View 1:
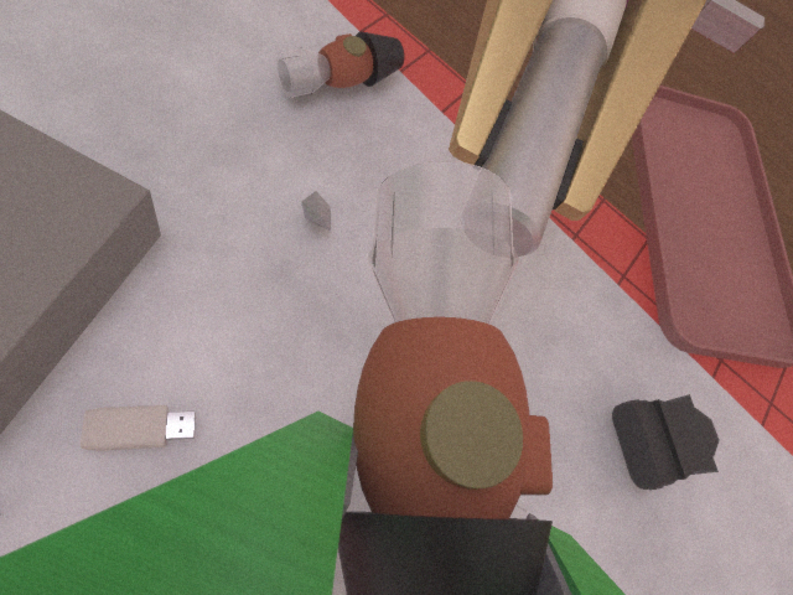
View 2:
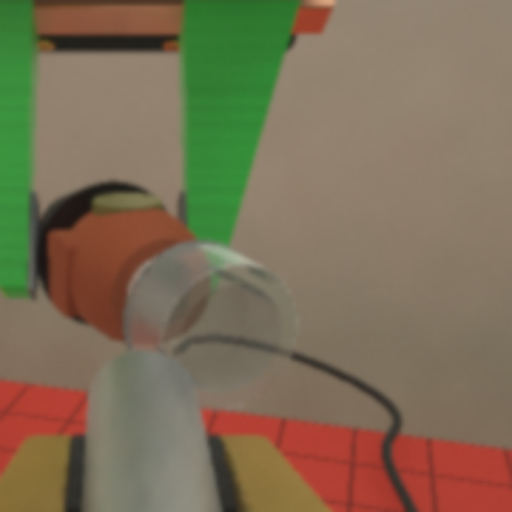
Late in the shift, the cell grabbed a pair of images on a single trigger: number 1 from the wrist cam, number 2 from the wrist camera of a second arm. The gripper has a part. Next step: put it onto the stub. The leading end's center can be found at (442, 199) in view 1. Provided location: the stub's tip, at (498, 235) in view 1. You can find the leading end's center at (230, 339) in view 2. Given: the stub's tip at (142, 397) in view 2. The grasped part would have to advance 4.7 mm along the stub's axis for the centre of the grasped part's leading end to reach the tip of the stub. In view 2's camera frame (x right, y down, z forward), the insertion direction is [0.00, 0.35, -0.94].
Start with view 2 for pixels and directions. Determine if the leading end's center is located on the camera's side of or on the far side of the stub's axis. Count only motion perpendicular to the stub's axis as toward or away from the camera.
camera's side
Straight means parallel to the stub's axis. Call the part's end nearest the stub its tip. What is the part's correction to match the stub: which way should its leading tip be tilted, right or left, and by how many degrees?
Left, 21 degrees
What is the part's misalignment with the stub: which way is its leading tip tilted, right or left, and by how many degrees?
Right, 21 degrees
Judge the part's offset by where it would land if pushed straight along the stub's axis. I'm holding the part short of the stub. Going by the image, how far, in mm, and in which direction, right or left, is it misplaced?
16.1 mm, right
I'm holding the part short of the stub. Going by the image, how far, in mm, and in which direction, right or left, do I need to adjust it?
16.1 mm, left
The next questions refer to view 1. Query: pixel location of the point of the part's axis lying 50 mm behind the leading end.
(440, 472)
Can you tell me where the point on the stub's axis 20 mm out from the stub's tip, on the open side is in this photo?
(467, 313)
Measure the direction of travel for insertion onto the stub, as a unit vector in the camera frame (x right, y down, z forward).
[0.38, -0.81, 0.45]
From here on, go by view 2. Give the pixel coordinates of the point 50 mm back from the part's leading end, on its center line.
(119, 262)
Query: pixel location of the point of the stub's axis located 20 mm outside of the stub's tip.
(139, 349)
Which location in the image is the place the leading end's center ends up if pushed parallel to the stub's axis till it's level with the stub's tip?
(234, 350)
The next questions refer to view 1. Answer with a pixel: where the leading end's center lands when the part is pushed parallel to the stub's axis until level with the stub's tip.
(450, 182)
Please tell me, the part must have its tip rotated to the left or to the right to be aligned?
To the right.
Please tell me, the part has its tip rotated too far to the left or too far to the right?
Too far to the left.
